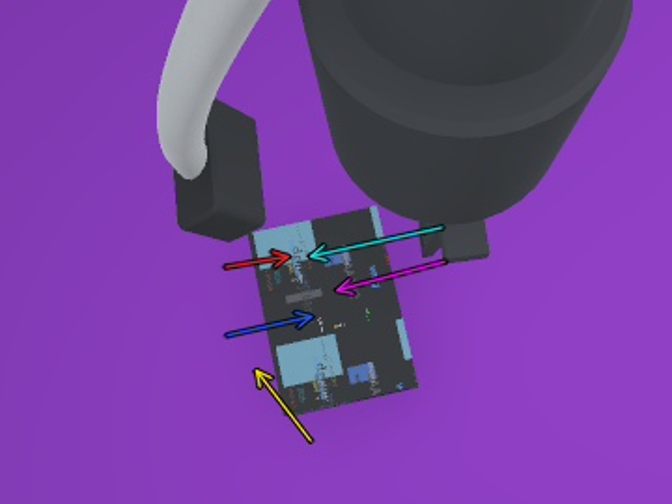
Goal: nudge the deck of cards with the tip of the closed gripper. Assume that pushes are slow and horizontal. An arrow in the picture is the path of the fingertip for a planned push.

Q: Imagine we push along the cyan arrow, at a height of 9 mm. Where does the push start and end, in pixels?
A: From [442, 227] to [310, 256]

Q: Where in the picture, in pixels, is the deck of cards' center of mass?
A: [333, 312]

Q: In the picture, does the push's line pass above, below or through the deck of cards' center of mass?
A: Above it

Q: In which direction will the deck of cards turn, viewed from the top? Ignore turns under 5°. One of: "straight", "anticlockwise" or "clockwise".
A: anticlockwise
